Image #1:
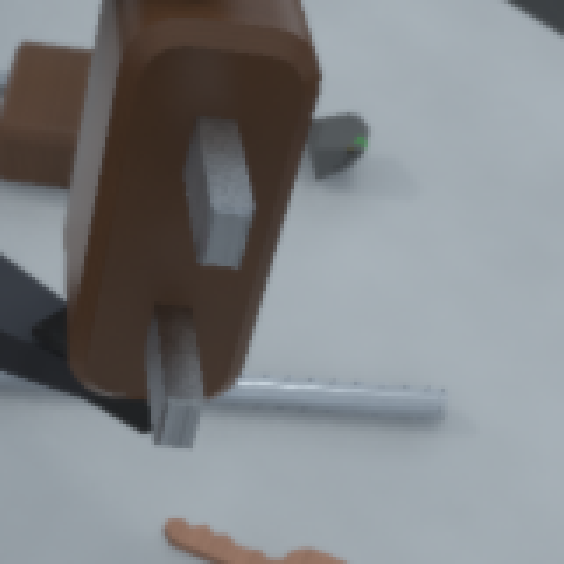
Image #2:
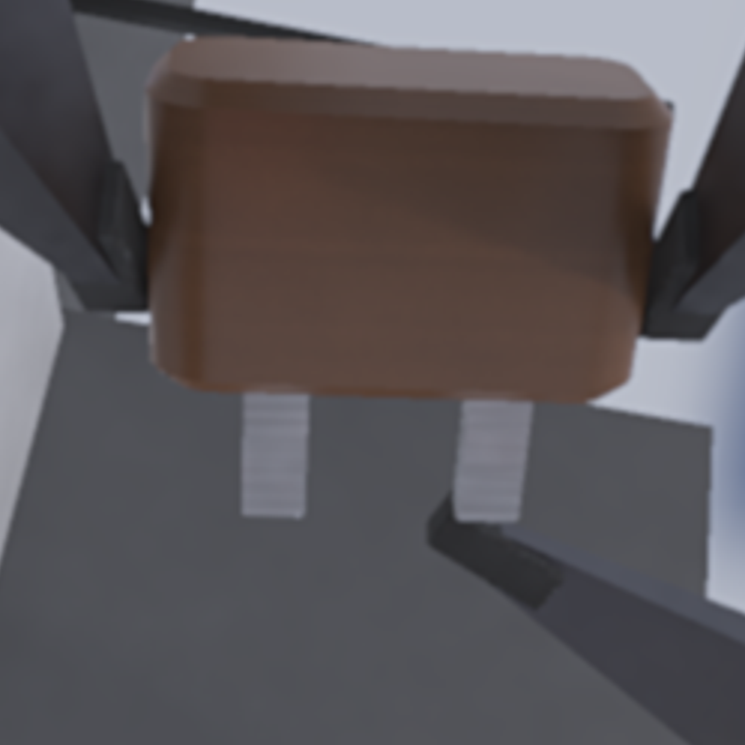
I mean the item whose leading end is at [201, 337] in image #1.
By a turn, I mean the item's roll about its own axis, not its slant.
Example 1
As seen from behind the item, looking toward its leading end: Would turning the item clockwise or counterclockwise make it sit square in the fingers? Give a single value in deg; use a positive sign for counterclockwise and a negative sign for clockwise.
-4.6
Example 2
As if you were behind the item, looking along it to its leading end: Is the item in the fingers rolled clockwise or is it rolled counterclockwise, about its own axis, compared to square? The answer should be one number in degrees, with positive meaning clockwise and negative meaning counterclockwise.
-4.6
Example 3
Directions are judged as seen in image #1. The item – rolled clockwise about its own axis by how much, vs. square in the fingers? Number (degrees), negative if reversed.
4.6
